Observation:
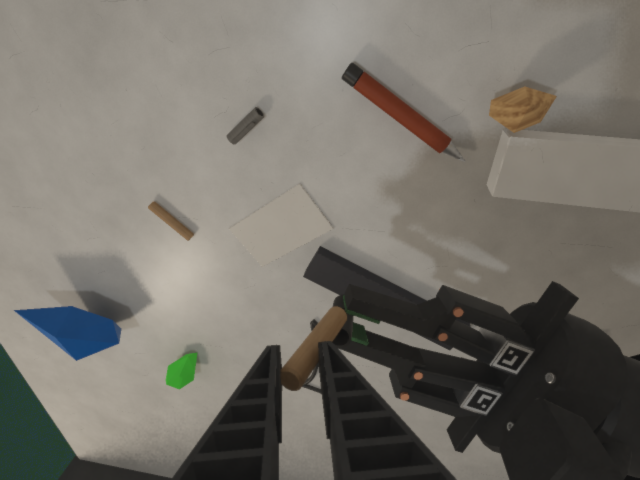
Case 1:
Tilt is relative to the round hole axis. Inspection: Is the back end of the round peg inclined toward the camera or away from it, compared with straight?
The back end is inclined 2° away from the camera.
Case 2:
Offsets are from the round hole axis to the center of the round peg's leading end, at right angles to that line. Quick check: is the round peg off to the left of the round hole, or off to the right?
It's off to the left.
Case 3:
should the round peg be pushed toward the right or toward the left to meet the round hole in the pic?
toward the right
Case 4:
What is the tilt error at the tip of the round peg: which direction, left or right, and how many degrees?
Right, 15°
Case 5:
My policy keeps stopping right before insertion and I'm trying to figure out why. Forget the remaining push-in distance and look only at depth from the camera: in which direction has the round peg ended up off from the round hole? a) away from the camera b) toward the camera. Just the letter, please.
b
